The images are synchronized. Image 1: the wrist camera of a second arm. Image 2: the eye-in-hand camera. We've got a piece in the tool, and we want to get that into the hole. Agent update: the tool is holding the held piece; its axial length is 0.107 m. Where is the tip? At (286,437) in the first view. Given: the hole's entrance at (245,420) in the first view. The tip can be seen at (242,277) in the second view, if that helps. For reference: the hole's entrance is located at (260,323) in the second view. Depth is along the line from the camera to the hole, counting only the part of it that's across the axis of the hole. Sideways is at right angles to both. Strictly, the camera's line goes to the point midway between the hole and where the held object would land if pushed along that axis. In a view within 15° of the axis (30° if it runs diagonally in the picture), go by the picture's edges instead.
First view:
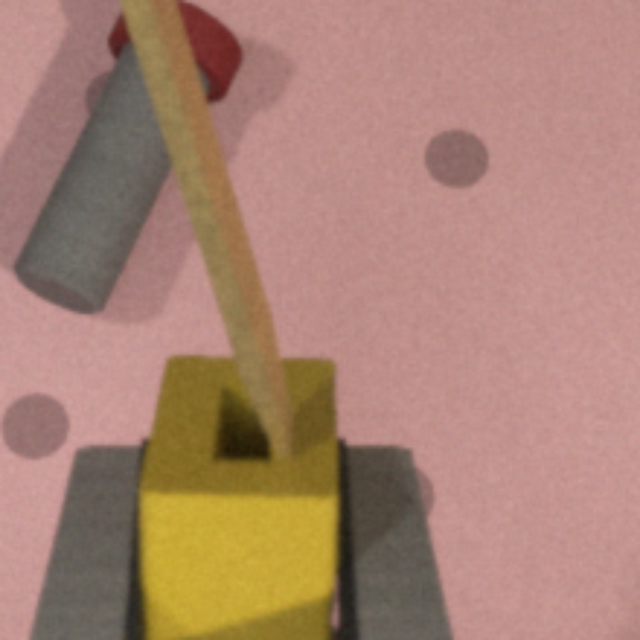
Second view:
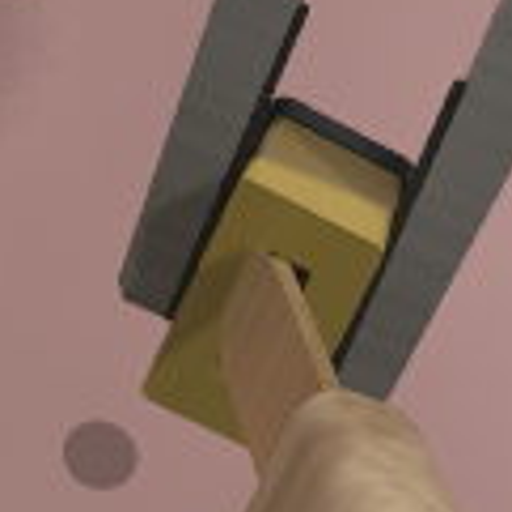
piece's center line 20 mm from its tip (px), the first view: (210,195)
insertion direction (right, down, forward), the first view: [-0.01, 0.91, 0.41]
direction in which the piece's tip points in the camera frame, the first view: [0.27, 0.87, 0.40]
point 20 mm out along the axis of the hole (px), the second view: (229,394)
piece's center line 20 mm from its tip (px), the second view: (275,368)
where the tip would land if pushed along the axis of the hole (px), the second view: (242,276)
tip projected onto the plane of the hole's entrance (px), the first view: (285,441)
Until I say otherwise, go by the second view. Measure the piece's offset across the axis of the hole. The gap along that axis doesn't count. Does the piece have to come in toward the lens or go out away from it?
out
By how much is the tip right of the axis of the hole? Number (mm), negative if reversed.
-3.1
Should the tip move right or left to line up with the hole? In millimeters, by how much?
right, 3.1 mm
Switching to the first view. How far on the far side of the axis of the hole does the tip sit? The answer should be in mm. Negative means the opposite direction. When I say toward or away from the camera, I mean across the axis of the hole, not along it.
-3.2
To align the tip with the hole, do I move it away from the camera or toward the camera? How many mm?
away, 3.2 mm
